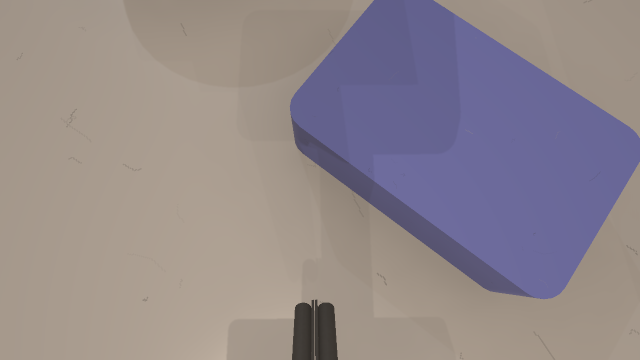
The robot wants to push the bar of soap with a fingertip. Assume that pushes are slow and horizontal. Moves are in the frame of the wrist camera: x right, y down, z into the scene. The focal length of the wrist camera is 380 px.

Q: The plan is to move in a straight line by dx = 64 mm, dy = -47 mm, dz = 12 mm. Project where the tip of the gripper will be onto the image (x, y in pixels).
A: (532, 158)

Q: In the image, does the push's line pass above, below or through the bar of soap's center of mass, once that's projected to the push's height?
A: Below it

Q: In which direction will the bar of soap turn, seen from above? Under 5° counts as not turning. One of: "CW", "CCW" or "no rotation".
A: CCW
